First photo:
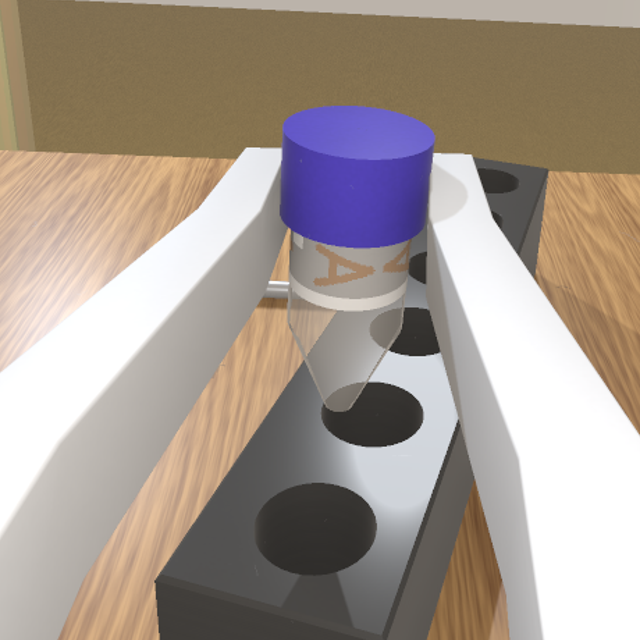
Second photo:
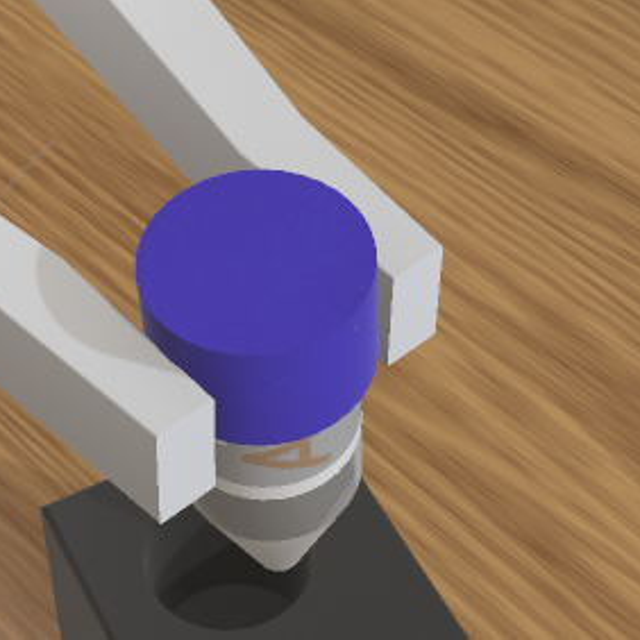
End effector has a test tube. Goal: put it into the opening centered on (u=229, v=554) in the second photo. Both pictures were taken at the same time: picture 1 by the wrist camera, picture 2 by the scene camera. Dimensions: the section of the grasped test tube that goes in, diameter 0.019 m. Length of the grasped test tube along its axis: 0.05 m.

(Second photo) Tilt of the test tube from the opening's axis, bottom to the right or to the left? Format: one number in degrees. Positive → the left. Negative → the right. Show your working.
Bottom at (279, 552)
50 mm back along its center line: (256, 260)
If it were straight, that would be at (271, 249)
The difference has a component of 15.9 px to the left
At about 10.58 px/mm, that's 15.9 / 10.58 = 1.5 mm
Its rear end leans asin(1.5 / 50) = 2° that way, so its bottom points to the right
Answer: -2
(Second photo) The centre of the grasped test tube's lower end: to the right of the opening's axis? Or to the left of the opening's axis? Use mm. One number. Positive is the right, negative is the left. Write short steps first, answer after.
Bottom at (279, 552), opening at (229, 554)
Gap along the axis ≈ 16.2 mm
Pushed straight in, it lands at (281, 632)
Its miss has a component of 48.8 px to the right
Scale that way ≈ 8.43 px/mm
Offset = 48.8 / 8.43 = 5.8 mm
Answer: 5.8
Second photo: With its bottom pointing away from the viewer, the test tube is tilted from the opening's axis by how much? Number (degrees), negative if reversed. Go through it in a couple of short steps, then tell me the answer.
Bottom at (279, 552)
50 mm back along its center line: (256, 260)
If it were straight, that would be at (271, 249)
The difference has a component of 9.8 px toward the viewer
At about 7.93 px/mm, that's 9.8 / 7.93 = 1.2 mm
Its rear end leans asin(1.2 / 50) = 1° that way, so its bottom points away from the viewer
Answer: 1
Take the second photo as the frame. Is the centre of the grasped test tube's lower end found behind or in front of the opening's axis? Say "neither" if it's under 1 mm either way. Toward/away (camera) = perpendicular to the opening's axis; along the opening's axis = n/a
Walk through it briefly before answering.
The second photo: bottom at (279, 552), opening at (229, 554)
The first photo: bottom at (338, 403), opening at (315, 526)
Let g be the gap along the axis, d the offset away from the second photo's camera, and s the offset to the right in the second photo
s ≈ 5.8 mm
In the second photo it looks -0.1 mm out along the axis: 0.55 g + 0.83 d - 0.02 s = -0.1
In the first photo it looks 19.8 mm out along the axis: 0.71 g - 0.5 d + 0.5 s = 19.8
Solving: g = 16.2 mm, d = -10.7 mm
Answer: in front
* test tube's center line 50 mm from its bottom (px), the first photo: (359, 132)
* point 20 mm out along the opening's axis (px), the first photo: (317, 430)
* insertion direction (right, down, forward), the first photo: [-0.06, 0.91, 0.40]
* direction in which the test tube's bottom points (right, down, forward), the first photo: [-0.10, 0.91, 0.40]
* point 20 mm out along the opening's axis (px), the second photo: (223, 454)
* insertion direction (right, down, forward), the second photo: [0.02, 0.75, 0.67]
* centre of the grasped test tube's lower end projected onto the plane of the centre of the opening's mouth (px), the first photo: (336, 476)
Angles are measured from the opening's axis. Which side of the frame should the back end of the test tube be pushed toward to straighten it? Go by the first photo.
Left
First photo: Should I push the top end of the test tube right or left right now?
Left
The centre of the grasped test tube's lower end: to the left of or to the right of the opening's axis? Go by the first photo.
right
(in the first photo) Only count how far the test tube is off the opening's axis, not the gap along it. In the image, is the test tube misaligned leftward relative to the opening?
No
